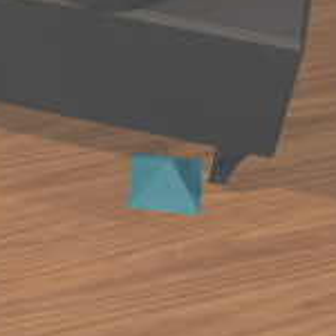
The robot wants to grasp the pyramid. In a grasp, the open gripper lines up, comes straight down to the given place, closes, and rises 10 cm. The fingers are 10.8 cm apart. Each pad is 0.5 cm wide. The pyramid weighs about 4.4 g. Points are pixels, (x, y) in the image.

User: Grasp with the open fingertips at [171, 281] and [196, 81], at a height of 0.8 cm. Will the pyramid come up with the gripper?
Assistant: No
